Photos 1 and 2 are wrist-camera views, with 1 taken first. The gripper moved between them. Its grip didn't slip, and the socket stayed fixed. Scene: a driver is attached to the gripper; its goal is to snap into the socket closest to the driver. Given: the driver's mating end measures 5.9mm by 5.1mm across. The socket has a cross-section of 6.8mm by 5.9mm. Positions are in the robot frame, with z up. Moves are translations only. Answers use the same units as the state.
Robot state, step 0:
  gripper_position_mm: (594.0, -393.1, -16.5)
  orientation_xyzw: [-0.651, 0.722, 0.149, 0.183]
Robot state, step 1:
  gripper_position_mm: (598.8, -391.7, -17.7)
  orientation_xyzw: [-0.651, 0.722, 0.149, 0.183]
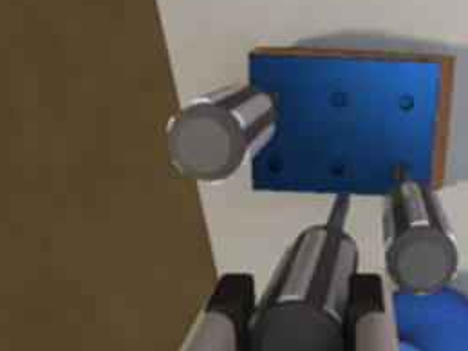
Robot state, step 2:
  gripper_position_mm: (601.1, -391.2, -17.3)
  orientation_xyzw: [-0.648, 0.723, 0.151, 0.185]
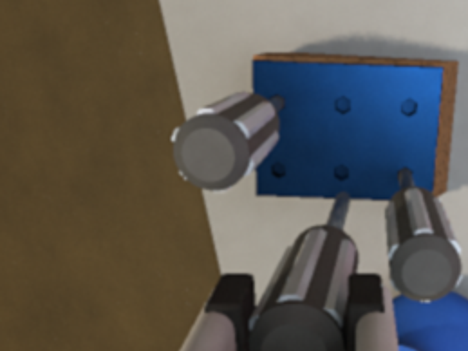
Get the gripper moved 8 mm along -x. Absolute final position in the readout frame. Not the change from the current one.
(593.1, -391.2, -17.3)
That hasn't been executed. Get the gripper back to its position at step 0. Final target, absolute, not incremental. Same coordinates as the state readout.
(594.0, -393.1, -16.5)
